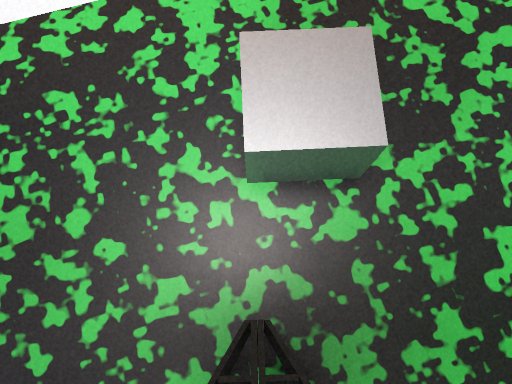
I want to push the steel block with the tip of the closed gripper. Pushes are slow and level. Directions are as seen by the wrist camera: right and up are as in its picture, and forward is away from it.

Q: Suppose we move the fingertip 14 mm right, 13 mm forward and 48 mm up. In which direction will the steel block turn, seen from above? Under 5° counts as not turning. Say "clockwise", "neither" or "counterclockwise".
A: neither

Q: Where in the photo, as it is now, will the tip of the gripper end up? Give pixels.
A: (302, 152)

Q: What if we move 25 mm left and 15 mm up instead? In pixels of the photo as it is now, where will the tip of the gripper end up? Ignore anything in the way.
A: (162, 271)

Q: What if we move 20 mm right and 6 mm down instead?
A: (331, 348)

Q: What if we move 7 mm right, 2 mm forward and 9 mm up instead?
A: (283, 291)

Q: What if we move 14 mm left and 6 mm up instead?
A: (205, 305)
